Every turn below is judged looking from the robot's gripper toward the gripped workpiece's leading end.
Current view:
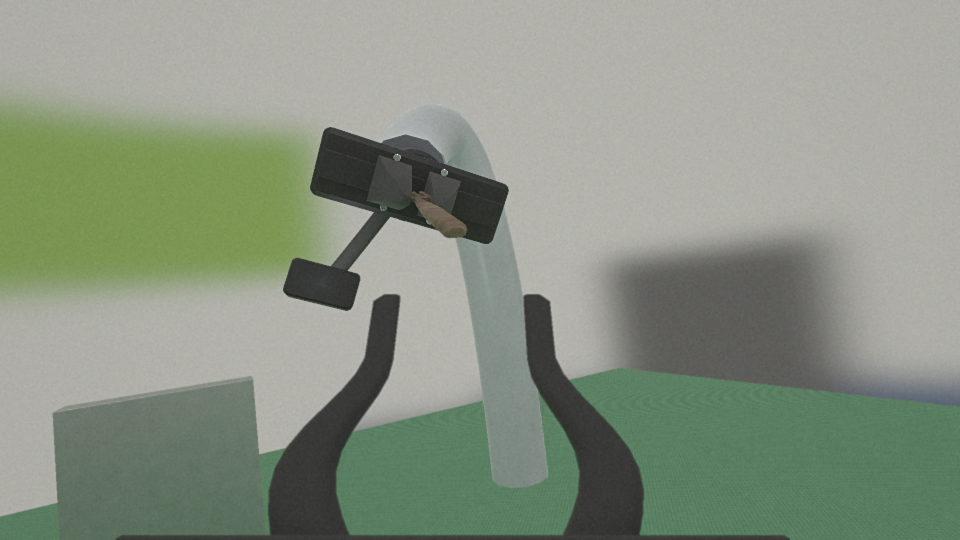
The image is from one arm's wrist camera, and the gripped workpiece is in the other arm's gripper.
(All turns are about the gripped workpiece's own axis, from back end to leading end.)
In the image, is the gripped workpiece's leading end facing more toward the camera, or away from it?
Toward

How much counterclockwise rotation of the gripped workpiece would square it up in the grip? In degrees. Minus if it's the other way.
19

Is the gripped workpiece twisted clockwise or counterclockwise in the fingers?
Clockwise
